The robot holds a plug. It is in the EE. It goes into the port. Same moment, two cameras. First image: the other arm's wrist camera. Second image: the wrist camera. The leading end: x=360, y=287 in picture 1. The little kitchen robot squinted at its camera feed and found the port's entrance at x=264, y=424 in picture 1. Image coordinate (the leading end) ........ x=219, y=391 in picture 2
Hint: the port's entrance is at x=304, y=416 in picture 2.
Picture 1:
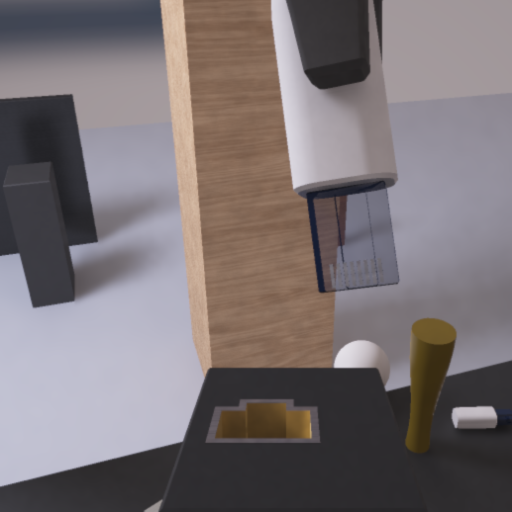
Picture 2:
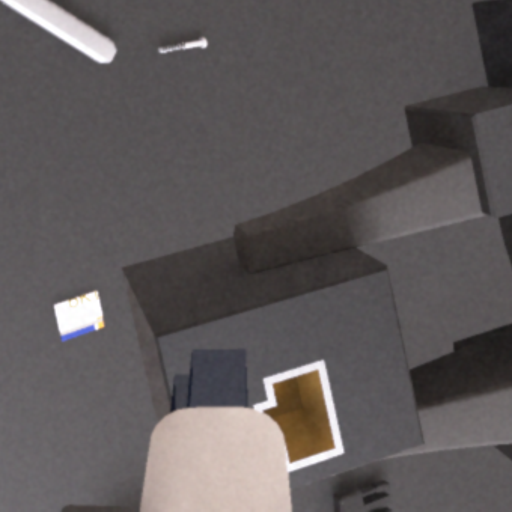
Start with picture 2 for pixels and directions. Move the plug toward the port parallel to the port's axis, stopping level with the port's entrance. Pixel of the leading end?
x=196, y=351

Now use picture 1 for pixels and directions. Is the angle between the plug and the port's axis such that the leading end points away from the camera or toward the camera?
toward

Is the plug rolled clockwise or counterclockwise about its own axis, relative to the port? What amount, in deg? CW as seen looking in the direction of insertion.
clockwise, 10°

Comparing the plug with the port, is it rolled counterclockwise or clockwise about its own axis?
clockwise

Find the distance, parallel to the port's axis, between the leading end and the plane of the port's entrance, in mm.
14.9 mm

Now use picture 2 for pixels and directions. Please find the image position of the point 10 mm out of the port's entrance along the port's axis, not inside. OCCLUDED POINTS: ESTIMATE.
x=327, y=446

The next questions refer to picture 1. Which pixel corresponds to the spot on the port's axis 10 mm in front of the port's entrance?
x=263, y=353

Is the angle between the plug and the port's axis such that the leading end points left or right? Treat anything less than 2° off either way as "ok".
right

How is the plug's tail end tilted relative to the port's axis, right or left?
left

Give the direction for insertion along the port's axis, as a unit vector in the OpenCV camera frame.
[0.00, 0.98, 0.20]

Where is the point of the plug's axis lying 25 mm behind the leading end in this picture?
x=338, y=124

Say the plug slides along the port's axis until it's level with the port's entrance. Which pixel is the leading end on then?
x=358, y=380

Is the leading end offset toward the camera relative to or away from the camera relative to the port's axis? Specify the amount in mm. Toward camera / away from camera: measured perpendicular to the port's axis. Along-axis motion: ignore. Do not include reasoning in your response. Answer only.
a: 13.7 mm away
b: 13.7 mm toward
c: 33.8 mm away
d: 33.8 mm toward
a

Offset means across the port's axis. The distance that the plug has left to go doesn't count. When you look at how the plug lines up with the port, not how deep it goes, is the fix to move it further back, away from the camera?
No

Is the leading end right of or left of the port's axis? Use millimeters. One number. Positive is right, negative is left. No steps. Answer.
13.3

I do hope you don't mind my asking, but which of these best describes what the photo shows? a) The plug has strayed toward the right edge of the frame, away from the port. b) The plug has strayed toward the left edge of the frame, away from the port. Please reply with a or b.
a

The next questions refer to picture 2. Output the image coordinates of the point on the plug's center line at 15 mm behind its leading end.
x=218, y=469

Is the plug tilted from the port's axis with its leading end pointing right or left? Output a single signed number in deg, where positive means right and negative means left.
13

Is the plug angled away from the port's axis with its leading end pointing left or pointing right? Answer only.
right

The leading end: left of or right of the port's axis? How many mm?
left, 15.9 mm

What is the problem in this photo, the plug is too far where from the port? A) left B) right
A
